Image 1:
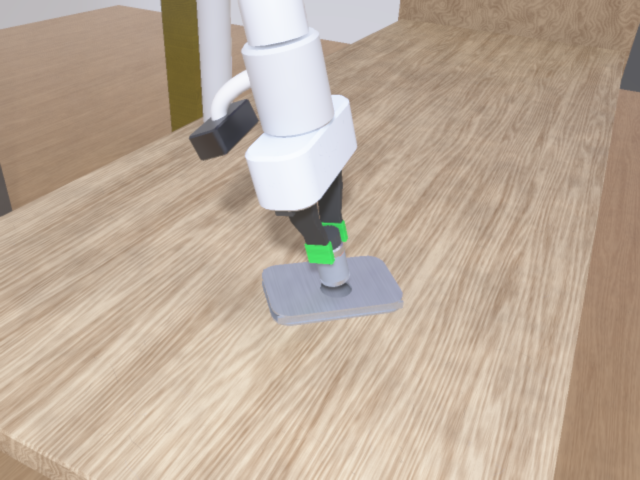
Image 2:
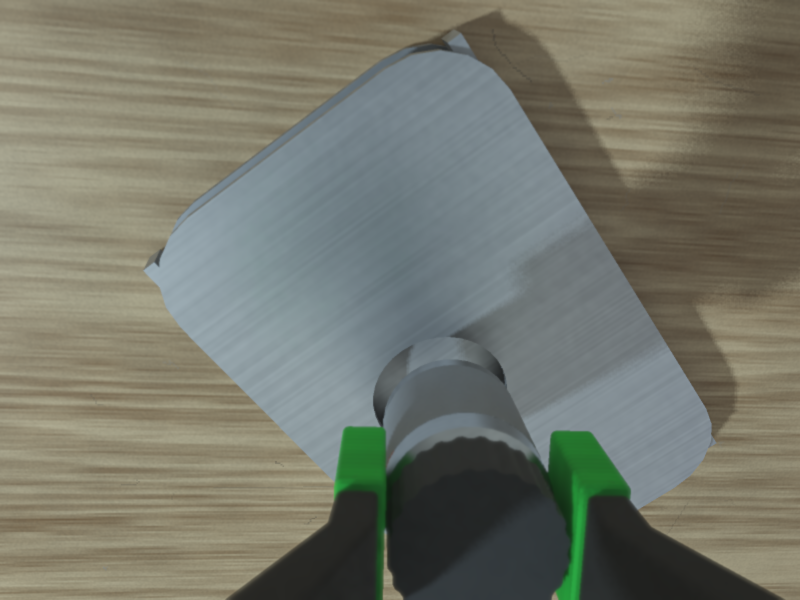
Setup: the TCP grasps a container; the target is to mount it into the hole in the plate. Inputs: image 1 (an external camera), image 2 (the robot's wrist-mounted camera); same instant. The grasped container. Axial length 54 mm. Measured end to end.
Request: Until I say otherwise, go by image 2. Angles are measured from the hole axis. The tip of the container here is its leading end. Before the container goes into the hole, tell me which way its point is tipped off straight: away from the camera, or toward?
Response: Away
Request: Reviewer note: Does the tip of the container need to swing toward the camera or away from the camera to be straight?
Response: The tip needs to swing 14.3° toward the camera.
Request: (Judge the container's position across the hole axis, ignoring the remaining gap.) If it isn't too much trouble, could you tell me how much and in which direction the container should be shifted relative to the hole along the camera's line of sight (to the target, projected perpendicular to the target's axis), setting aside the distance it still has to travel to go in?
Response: 1 mm away from the camera
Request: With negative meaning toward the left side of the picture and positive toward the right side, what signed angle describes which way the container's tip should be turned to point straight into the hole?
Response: -2.1°
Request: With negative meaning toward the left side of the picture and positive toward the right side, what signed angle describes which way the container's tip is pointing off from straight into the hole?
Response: +2.1°
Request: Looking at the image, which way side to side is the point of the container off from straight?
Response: Right
